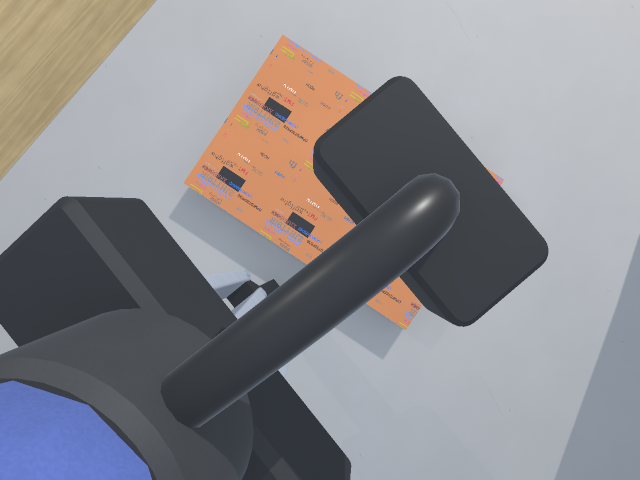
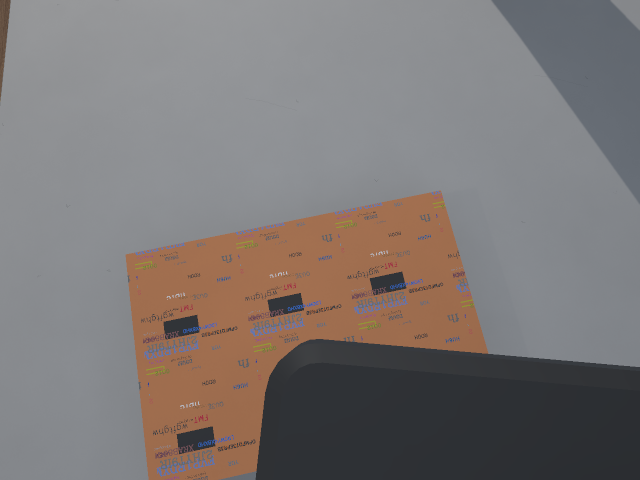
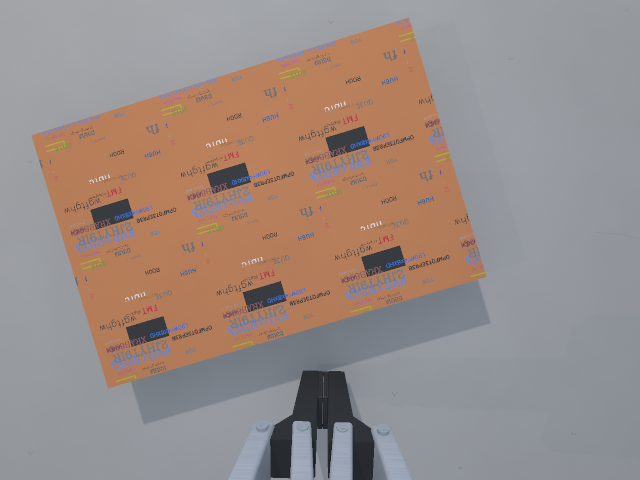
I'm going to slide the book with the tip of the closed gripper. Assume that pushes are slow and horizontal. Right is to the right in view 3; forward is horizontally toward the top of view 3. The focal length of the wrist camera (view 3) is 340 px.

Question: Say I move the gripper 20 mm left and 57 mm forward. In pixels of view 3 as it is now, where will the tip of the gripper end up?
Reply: [282, 272]

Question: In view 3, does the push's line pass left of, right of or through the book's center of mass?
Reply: Through it

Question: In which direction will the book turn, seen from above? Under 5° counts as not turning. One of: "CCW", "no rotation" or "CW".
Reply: no rotation

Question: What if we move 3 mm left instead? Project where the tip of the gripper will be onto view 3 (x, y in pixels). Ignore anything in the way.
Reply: [317, 385]
